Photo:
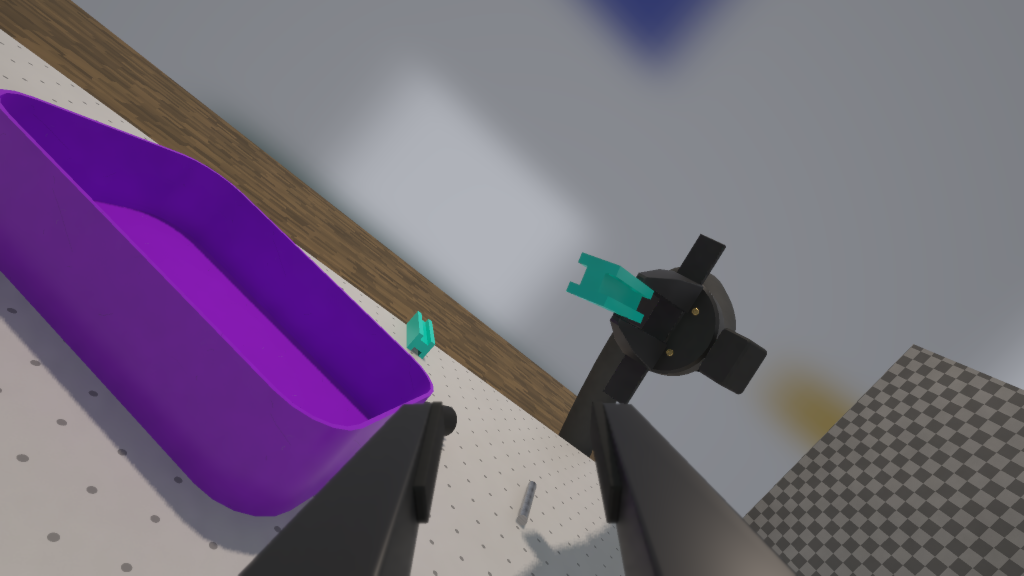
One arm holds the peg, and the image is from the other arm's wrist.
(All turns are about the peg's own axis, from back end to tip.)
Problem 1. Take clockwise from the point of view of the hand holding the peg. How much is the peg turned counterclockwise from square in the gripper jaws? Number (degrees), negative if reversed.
-9
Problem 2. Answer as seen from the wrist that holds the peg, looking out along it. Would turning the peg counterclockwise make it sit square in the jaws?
Yes
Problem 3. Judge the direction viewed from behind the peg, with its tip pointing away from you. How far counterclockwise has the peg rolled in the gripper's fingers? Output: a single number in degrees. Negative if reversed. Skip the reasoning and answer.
-9
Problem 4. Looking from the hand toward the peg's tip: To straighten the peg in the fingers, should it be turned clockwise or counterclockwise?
Counterclockwise
